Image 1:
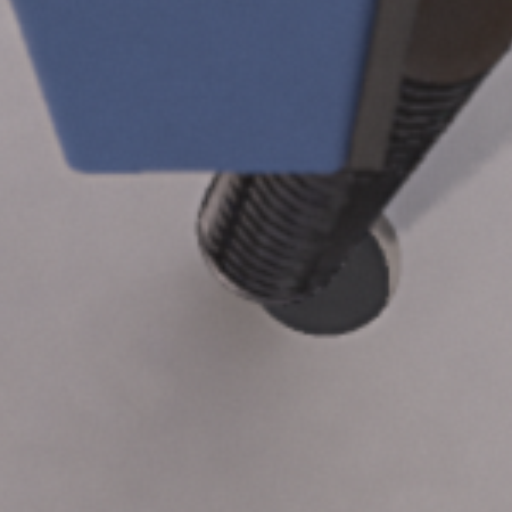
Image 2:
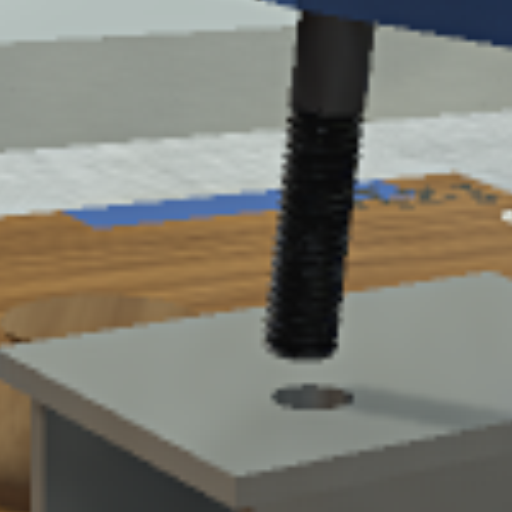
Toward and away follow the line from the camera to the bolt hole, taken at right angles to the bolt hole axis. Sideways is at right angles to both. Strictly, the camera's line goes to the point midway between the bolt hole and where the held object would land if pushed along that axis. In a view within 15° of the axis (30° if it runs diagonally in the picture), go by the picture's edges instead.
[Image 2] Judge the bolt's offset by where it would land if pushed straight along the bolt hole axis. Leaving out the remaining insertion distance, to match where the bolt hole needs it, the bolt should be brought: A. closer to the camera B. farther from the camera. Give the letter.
A
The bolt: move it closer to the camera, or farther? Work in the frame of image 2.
Closer
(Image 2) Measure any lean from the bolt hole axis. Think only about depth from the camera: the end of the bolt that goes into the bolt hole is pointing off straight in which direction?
Away from the camera
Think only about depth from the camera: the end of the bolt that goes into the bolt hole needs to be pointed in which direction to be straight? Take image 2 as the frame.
Toward the camera
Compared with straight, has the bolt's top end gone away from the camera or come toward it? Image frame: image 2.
Toward
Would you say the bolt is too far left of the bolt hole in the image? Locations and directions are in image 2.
Yes
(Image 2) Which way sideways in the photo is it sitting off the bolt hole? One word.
left
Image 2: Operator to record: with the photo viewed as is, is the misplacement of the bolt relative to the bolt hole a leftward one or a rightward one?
Leftward
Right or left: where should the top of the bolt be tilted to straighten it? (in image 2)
left
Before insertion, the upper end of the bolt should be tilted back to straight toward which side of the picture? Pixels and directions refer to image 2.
Left
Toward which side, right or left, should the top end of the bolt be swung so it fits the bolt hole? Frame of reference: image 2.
left
